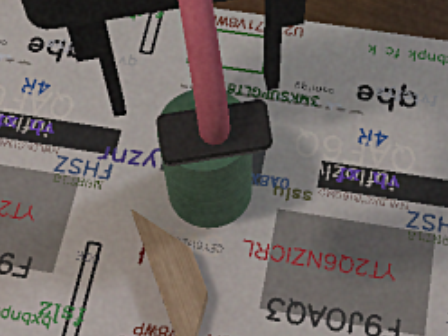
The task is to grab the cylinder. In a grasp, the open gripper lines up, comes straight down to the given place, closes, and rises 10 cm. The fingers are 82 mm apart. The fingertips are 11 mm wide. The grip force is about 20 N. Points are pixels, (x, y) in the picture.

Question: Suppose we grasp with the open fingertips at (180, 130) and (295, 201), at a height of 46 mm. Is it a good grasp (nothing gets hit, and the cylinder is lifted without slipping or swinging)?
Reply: No
